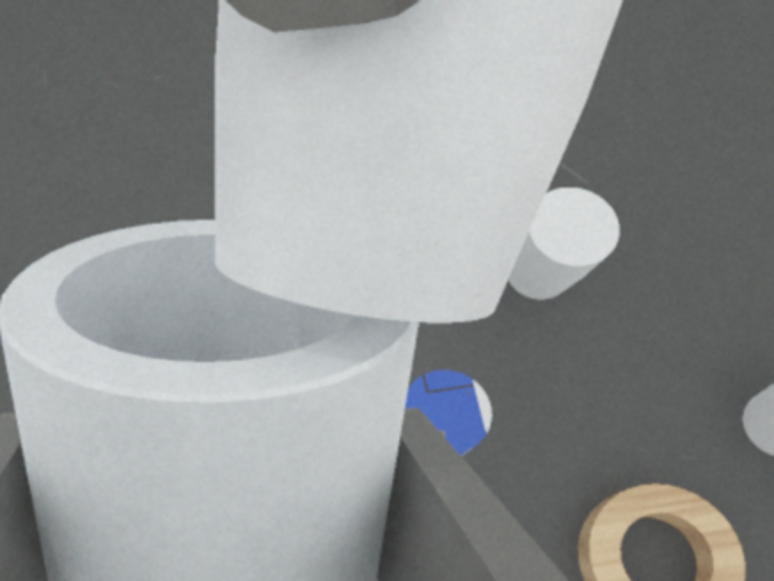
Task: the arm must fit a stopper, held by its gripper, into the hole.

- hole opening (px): (207, 287)
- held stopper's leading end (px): (352, 279)
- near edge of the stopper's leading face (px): (369, 316)
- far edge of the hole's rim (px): (220, 234)
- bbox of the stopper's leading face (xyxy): [216, 248, 494, 322]
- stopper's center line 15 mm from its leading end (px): (393, 80)
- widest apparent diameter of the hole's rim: 307 px
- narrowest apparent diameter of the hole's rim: 126 px
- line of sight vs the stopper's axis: 78°
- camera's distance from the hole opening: 6.8 cm
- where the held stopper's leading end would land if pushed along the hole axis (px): (349, 308)
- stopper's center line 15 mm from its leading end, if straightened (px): (372, 81)
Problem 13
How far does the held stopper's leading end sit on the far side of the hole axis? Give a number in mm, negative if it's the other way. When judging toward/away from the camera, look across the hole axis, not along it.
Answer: -4
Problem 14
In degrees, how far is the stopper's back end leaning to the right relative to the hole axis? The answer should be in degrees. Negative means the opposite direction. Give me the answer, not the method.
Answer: 7
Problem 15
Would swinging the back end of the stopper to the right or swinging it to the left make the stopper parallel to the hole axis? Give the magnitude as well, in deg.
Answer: left, 7°
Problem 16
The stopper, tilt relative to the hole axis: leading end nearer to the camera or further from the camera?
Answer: nearer
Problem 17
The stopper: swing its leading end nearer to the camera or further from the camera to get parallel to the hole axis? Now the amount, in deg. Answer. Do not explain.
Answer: further, 11°
